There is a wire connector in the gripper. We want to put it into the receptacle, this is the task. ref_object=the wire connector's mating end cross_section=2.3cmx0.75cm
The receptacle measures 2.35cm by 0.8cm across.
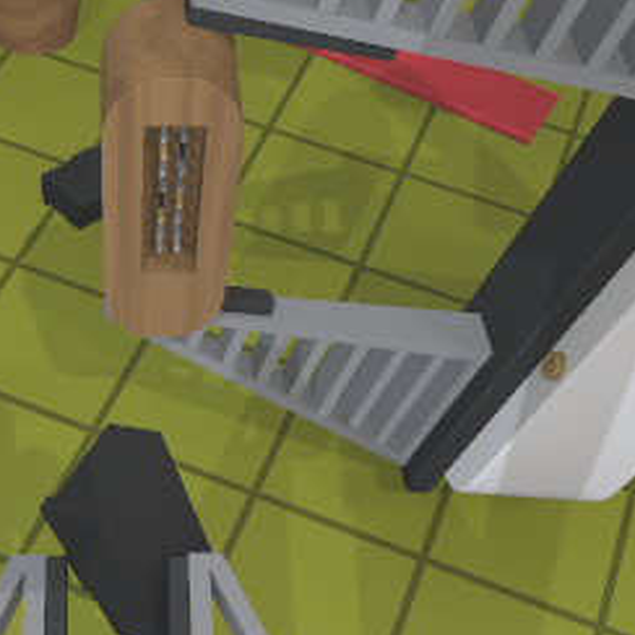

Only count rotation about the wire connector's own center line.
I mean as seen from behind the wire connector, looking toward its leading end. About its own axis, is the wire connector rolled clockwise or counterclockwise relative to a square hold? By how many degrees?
Counterclockwise, 24°

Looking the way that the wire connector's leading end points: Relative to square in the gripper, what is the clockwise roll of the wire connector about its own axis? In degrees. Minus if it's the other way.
-24

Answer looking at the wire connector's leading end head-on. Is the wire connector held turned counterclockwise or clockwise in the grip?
Clockwise

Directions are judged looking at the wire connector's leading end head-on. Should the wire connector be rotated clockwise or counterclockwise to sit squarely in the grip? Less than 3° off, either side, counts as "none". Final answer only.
Counterclockwise
